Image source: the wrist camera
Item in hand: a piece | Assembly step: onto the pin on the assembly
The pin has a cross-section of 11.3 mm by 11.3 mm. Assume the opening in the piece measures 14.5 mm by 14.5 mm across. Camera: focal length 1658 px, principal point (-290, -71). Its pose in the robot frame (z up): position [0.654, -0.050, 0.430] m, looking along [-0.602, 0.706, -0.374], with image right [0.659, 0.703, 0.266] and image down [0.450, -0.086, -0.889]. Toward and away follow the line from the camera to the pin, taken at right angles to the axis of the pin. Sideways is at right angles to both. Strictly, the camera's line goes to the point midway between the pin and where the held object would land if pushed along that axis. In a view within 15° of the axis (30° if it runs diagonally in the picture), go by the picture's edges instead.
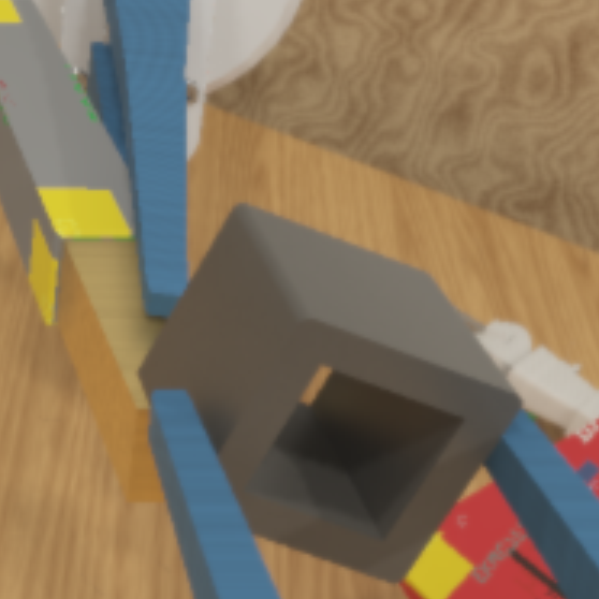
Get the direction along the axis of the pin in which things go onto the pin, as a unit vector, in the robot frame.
[-0.71, 0.70, -0.09]
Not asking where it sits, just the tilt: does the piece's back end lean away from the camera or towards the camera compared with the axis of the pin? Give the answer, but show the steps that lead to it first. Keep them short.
If it were straight, the piece would be seen about 35° from end-on
It's seen about 37° from end-on
Its back end leans 37 - 35 = 2° away from the camera, so its leading end points towards the camera
Final answer: away
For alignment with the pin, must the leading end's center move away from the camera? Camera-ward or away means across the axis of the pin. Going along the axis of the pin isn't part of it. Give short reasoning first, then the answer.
Leading end at (281, 325), pin at (185, 456)
Gap along the axis ≈ 0.7 mm
Pushed straight on, it lands at (279, 322)
Its miss has a component of 81.6 px towards the camera
Scale that way ≈ 8.36 px/mm
Offset = 81.6 / 8.36 = 9.8 mm
Final answer: yes
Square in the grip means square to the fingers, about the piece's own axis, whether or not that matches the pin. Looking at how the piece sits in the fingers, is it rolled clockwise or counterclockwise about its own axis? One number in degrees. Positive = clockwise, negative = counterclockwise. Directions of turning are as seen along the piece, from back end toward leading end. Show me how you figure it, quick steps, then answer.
Across its leading end, its midline runs from (229, 411) to (336, 236)
Square in the fingers, that would run from (271, 418) to (292, 228)
So it's rolled about 23° clockwise
Final answer: 23
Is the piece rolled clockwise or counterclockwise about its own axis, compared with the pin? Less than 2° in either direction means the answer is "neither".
clockwise
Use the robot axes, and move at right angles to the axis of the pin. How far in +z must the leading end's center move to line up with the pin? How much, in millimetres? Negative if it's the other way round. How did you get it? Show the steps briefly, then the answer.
Move right ≈ -14.9 mm, along [0.45, 0.55, 0.70]
Move away from the camera ≈ 9.8 mm, along [0.54, 0.46, -0.71]
z: -14.9 × 0.7 + 9.8 × -0.71 = -17.4 mm
Final answer: -17.4
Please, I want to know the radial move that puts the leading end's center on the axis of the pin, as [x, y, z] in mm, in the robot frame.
[-1.4, -3.8, -17.4]
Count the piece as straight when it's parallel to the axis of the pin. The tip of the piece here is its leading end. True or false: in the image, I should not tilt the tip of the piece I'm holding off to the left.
False
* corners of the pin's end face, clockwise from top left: (137, 408), (246, 410), (233, 503), (126, 501)
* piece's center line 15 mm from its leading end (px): (332, 416)
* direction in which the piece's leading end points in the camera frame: [0.01, -0.34, 0.94]
